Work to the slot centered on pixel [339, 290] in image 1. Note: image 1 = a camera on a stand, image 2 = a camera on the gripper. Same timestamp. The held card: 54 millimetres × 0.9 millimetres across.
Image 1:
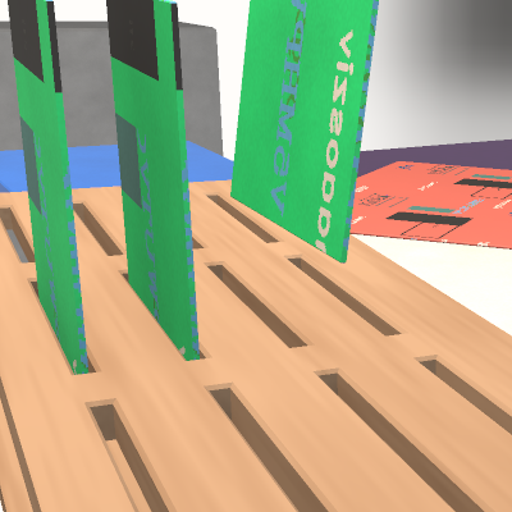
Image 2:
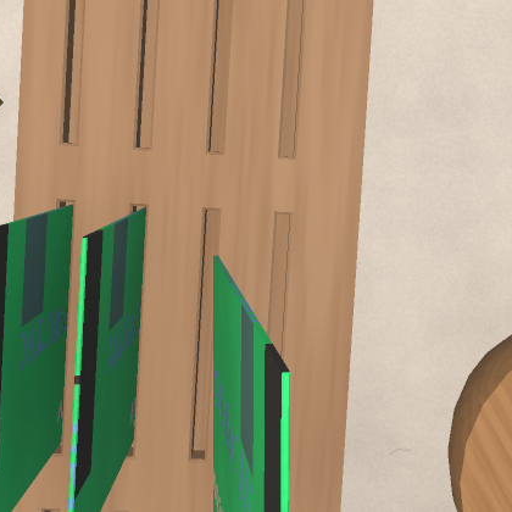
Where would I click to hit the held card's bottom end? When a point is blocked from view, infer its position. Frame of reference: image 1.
(282, 226)
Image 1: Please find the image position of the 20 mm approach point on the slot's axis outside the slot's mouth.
(336, 181)
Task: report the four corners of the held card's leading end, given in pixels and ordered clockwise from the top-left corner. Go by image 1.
(232, 198), (237, 198), (342, 261), (337, 261)
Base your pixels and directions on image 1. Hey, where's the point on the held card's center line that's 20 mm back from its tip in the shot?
(295, 108)
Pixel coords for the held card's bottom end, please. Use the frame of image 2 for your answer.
(215, 385)
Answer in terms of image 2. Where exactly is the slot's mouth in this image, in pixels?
(275, 339)
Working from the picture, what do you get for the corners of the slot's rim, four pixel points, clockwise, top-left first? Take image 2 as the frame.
(276, 214), (290, 215), (275, 463), (261, 462)
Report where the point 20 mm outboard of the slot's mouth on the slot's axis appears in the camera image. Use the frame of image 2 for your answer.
(276, 363)
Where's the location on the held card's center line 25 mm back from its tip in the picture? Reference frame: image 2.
(227, 427)
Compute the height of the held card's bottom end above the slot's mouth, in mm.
14.2
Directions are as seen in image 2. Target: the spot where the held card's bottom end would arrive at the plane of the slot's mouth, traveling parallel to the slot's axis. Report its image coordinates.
(219, 366)
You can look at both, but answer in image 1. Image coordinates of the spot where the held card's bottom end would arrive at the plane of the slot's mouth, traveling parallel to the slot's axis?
(285, 307)
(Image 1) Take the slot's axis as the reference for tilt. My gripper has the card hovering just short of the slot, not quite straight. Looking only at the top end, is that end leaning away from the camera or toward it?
Away from the camera.
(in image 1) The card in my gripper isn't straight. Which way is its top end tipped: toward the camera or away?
Away from the camera.
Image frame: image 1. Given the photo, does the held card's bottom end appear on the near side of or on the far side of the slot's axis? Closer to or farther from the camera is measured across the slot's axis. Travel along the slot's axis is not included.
Near side
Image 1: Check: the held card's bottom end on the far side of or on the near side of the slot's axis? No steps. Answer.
Near side
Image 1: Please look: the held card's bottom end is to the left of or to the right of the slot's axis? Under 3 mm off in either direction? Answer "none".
Left
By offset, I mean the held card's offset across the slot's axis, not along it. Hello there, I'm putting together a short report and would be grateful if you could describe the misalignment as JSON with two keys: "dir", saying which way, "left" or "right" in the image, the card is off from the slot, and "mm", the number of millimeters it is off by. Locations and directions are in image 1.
{"dir": "left", "mm": 9.5}
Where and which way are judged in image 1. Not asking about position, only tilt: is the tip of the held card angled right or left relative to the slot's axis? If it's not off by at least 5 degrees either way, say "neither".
Left
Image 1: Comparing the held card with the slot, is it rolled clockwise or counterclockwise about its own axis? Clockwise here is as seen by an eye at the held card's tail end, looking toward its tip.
Counterclockwise
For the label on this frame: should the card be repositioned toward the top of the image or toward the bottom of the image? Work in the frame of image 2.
Top
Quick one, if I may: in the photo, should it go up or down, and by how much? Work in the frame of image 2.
Up, 6.0 mm
